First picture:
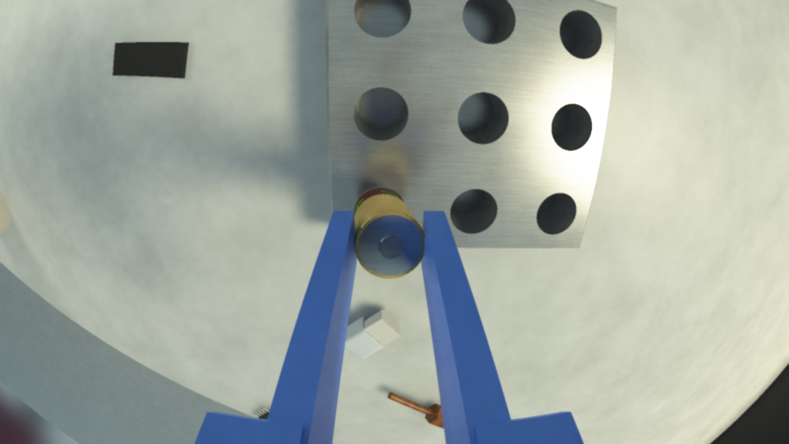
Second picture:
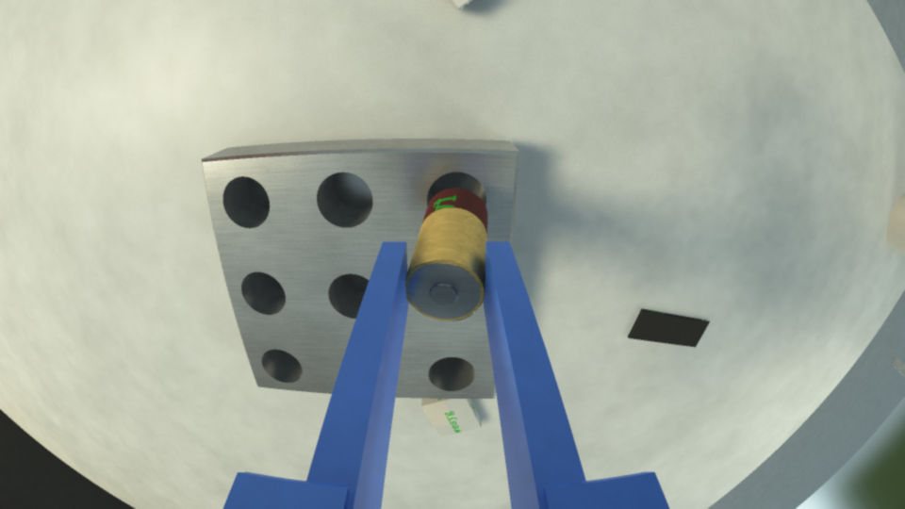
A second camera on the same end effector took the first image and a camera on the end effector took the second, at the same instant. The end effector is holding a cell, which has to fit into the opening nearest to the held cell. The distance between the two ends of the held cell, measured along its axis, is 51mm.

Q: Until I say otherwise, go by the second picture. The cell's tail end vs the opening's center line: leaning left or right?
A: Left
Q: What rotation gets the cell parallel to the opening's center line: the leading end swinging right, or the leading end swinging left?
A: Left
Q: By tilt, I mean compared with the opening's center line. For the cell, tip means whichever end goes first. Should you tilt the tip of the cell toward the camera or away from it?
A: away
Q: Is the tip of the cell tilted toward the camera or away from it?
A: toward
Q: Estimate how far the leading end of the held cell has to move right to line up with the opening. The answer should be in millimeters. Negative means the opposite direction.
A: 0
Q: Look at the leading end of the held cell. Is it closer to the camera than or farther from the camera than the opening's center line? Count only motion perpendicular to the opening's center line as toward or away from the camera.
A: Farther
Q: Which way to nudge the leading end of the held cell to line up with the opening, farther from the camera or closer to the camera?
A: Closer
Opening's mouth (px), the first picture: (380, 210)
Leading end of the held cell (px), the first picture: (379, 213)
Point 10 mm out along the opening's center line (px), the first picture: (379, 218)
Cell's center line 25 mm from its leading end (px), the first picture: (384, 227)
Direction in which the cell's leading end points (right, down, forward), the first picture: [-0.11, -0.28, 0.95]
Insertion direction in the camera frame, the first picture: [-0.01, -0.44, 0.90]
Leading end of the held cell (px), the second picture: (457, 215)
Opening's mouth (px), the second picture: (456, 200)
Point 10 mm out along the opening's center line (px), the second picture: (457, 208)
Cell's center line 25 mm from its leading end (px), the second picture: (451, 248)
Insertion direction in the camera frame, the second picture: [-0.01, -0.44, 0.90]
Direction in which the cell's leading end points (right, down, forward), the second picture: [0.10, -0.59, 0.80]
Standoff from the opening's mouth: 11 mm
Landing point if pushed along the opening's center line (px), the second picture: (456, 207)
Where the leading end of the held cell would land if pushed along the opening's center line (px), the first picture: (380, 205)
